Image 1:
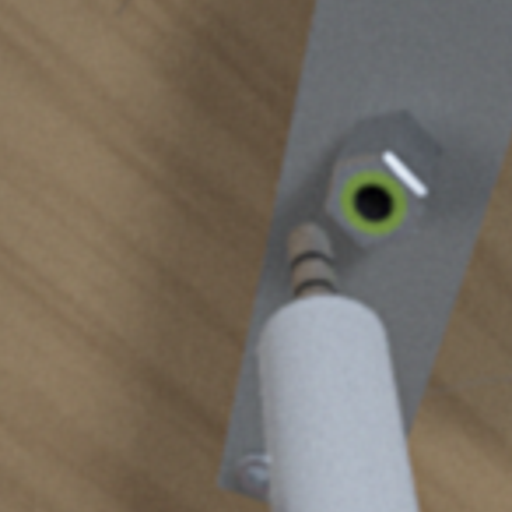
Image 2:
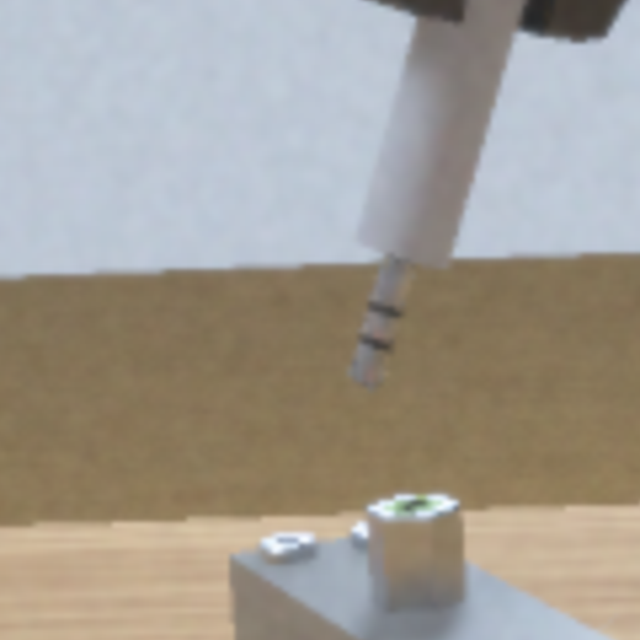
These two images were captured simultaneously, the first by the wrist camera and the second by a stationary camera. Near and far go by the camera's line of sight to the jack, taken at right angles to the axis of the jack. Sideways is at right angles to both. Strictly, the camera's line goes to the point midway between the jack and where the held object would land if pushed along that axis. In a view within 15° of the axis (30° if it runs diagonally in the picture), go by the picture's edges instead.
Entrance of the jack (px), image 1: (373, 203)
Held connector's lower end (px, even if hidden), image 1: (307, 237)
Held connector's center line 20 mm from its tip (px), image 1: (329, 400)
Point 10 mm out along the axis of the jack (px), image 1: (352, 254)
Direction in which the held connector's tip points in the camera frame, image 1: [-0.12, -0.77, 0.62]
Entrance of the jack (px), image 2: (413, 505)
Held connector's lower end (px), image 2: (363, 385)
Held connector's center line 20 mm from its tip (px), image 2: (417, 197)
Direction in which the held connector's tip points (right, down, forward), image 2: [-0.29, 0.94, 0.16]
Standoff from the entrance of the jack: 13 mm
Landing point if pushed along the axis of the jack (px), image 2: (372, 507)
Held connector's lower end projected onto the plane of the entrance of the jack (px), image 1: (338, 172)
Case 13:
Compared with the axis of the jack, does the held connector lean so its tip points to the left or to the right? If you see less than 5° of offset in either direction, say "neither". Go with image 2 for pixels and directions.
Left
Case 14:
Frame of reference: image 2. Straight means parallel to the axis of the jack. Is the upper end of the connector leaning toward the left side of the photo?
No
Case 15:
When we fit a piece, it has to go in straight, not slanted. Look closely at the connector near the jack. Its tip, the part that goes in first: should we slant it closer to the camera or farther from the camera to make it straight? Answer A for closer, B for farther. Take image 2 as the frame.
B
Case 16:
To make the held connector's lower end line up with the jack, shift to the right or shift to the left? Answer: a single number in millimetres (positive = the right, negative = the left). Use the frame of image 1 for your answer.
4
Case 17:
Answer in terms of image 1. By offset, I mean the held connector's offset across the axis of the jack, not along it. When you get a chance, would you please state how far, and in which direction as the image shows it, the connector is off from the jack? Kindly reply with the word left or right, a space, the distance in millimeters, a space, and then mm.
left 4 mm
